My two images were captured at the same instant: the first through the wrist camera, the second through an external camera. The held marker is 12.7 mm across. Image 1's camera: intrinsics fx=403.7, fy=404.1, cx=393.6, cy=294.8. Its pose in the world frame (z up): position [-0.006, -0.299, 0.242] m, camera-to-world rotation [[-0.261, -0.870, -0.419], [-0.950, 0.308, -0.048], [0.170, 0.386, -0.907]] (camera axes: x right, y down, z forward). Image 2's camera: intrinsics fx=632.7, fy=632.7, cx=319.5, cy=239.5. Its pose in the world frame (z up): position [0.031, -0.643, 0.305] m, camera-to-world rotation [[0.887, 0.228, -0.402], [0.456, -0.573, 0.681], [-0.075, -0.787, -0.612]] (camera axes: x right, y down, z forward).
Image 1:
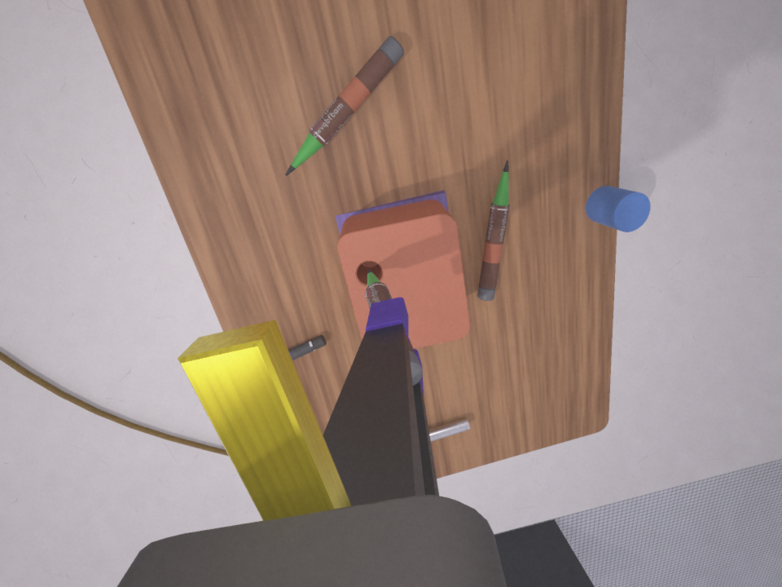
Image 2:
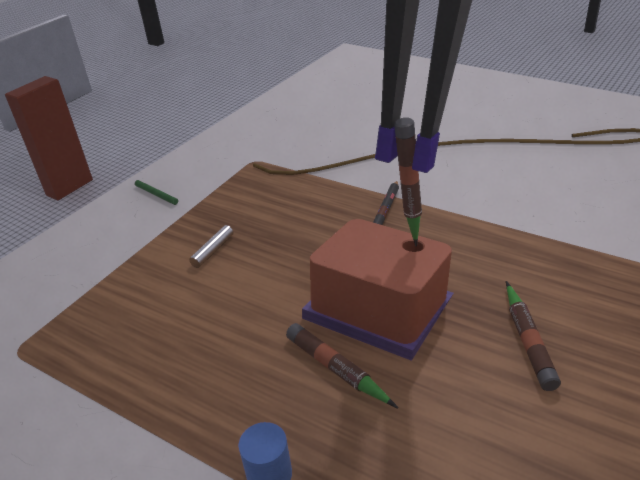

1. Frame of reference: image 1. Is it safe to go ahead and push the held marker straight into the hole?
Not yet. Tilt the held marker's back end 9 degrees left and 4 degrees towards the camera, pivoting on its leading end. Shift the held marker 2.4 mm away from the camera. Then push it straight in.
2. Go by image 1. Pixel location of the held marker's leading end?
[368, 270]
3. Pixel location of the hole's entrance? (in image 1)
[369, 273]
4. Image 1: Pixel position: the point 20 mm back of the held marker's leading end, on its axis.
[374, 285]
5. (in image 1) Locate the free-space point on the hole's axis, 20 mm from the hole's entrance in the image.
[369, 286]
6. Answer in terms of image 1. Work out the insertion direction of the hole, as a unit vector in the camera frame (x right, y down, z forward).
[-0.05, -0.41, 0.91]
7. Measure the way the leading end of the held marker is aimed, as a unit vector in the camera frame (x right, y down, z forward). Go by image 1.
[-0.20, -0.47, 0.86]
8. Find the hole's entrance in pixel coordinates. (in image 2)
[413, 245]
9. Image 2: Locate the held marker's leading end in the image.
[416, 246]
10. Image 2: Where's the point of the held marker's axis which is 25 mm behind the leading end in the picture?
[413, 217]
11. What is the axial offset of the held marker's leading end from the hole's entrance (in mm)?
0.3
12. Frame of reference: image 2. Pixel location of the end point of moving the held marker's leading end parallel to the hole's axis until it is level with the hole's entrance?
[416, 246]
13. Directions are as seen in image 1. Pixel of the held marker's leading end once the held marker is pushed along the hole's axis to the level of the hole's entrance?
[368, 270]
